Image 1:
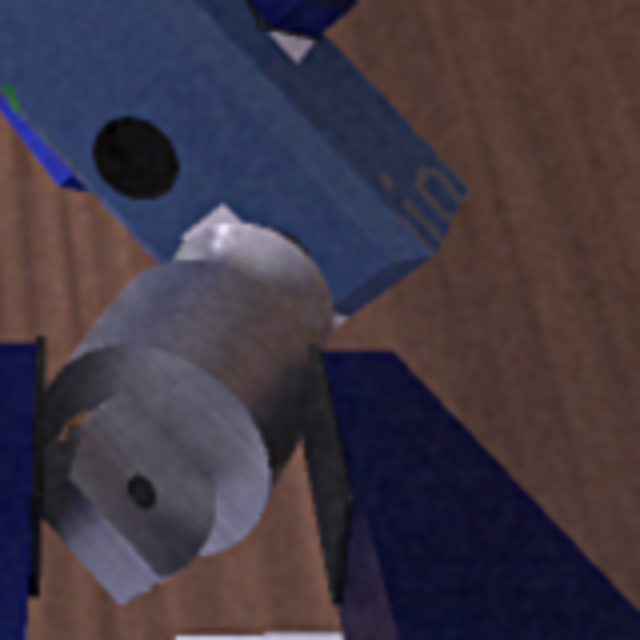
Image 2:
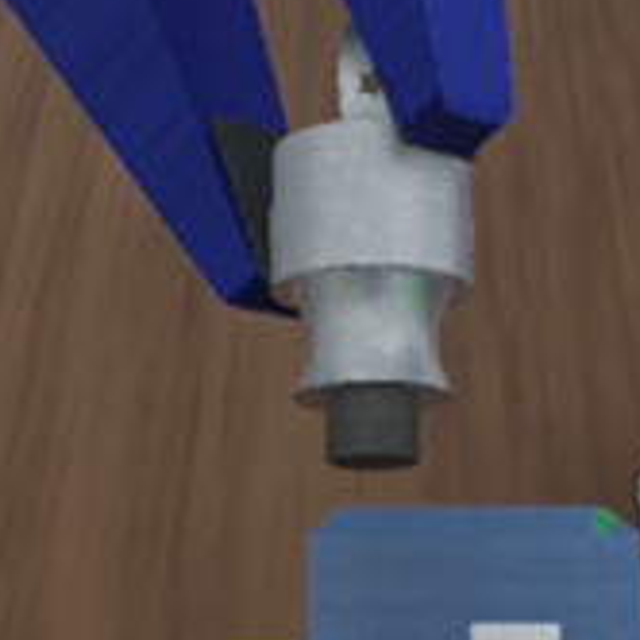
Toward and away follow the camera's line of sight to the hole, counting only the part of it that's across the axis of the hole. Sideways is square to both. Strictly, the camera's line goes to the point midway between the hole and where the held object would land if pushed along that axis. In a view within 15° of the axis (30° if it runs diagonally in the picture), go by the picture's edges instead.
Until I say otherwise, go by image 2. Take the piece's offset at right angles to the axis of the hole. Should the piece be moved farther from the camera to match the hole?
No

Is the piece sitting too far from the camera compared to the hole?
Yes

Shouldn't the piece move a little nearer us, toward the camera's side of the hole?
Yes

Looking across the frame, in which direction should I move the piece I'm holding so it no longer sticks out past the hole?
To the right.

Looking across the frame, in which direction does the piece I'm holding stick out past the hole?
To the left.
